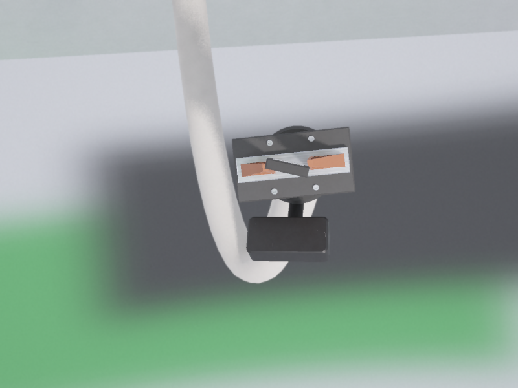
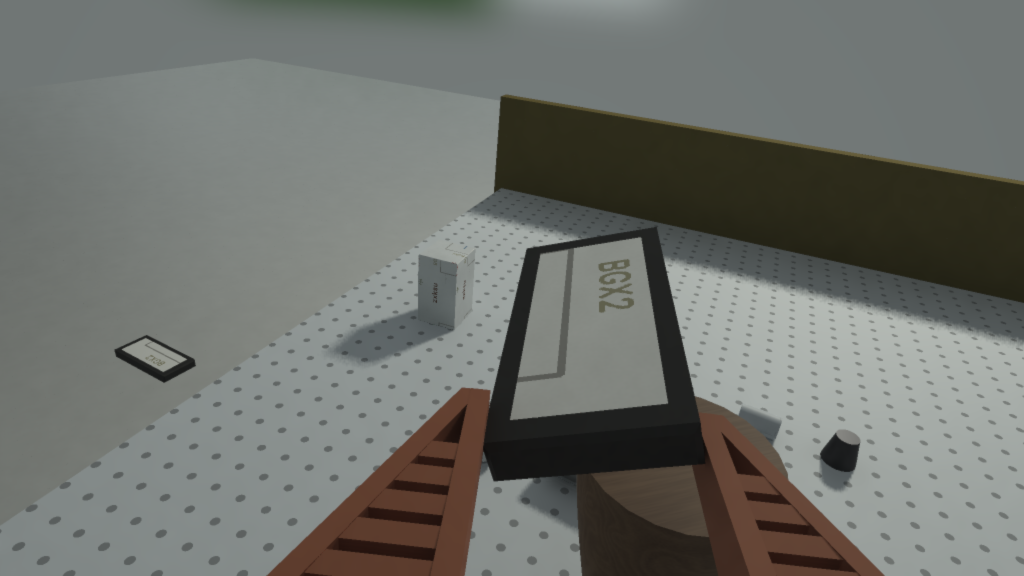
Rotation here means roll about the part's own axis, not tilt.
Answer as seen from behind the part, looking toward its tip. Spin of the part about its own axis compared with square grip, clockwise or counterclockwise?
Counterclockwise
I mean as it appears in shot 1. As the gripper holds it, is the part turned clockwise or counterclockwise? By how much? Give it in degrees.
Clockwise, 18.0°
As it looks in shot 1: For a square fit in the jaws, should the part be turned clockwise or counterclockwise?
Counterclockwise
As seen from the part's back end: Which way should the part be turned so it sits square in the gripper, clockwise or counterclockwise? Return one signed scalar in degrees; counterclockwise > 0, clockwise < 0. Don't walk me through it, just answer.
-18.0
